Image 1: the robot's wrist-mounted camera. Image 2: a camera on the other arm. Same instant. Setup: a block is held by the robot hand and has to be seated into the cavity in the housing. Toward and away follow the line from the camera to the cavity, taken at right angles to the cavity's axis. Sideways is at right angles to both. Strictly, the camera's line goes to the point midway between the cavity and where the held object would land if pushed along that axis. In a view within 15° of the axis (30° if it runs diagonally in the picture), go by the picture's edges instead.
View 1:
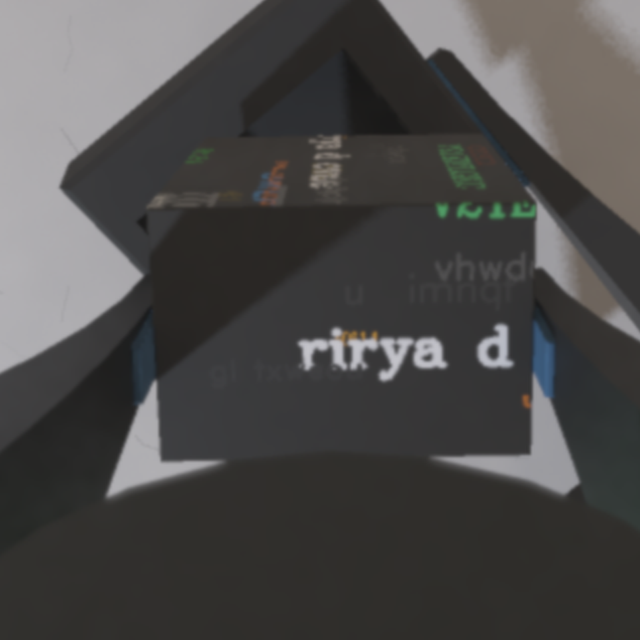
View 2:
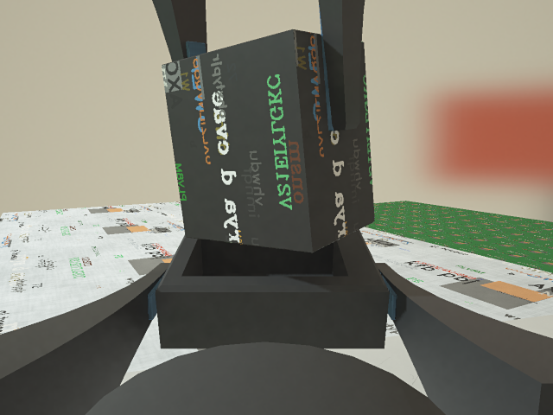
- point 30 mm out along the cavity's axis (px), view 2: (265, 174)
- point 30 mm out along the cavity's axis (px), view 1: (319, 249)
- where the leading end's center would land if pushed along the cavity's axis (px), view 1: (336, 213)
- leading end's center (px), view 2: (278, 230)

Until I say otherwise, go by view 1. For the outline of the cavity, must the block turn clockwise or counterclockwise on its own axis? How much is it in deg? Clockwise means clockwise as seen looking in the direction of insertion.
counterclockwise, 38°

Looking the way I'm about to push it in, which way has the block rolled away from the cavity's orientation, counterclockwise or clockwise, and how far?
Clockwise, 38°.
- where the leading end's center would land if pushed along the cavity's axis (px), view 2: (278, 259)
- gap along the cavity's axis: 11.6 mm

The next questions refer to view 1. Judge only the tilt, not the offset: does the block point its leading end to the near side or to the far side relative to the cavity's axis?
far side

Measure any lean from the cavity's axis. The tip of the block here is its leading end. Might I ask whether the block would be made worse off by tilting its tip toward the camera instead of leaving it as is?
No
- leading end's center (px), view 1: (345, 229)
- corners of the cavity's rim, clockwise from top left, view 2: (200, 232), (334, 232), (348, 276), (181, 276)
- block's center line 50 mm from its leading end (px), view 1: (344, 312)

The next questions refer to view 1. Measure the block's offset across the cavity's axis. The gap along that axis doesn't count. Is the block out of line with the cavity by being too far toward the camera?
No
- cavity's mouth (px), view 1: (299, 204)
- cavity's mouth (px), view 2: (266, 251)
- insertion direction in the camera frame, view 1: [-0.18, -0.24, 0.95]
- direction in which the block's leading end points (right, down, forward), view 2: [0.10, 0.98, 0.18]
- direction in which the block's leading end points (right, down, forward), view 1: [-0.02, -0.19, 0.98]
